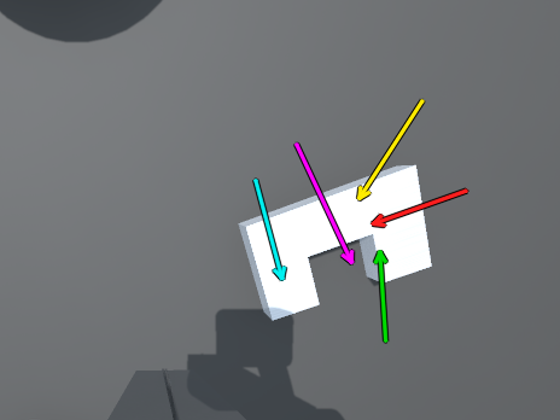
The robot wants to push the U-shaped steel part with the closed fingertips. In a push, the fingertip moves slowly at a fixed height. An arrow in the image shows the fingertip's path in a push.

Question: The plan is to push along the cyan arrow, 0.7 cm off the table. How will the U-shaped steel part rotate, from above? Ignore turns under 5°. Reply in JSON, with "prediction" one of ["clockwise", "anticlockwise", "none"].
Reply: {"prediction": "anticlockwise"}

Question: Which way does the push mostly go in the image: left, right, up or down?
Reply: down
